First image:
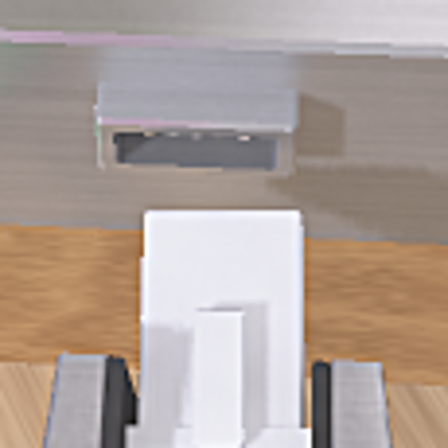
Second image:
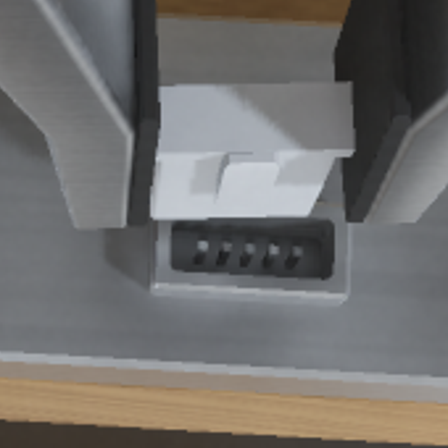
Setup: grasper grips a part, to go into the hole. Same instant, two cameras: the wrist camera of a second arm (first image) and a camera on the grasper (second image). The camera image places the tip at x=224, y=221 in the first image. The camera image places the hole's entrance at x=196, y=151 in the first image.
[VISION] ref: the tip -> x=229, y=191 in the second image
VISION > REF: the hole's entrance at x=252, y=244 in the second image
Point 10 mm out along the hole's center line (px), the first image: x=192, y=257
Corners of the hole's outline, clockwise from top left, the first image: x=113, y=131, x=279, y=138, x=278, y=170, x=115, y=163
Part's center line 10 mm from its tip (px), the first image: x=222, y=331
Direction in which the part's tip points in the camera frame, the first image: [0.09, -0.79, 0.60]
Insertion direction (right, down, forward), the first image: [0.11, -0.78, 0.62]
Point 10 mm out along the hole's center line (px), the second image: x=264, y=220
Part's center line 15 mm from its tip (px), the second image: x=243, y=142
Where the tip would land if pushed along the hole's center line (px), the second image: x=224, y=203
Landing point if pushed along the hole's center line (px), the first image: x=225, y=173

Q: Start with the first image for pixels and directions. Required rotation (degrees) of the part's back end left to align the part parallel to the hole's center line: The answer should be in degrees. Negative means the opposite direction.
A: +0.8

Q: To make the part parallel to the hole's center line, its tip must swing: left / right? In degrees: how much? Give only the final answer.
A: 0.8° right

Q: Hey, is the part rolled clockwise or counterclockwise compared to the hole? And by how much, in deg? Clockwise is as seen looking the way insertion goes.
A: 4.5° counterclockwise

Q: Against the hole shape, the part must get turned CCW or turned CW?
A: CW

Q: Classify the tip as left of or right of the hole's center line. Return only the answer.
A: Right

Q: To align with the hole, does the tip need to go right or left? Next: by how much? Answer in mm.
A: 2.5 mm left

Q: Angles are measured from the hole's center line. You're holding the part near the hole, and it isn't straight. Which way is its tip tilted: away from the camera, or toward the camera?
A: toward

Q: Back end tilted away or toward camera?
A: away

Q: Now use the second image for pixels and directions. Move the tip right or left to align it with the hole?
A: Right

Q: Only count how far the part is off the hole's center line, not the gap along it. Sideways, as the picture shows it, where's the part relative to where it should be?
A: Too far left
